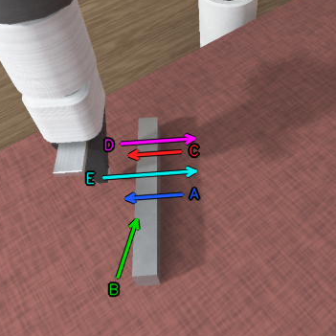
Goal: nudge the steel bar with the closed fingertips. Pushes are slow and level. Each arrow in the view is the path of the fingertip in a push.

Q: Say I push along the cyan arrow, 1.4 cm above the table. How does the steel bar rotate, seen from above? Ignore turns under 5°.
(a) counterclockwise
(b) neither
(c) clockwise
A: c
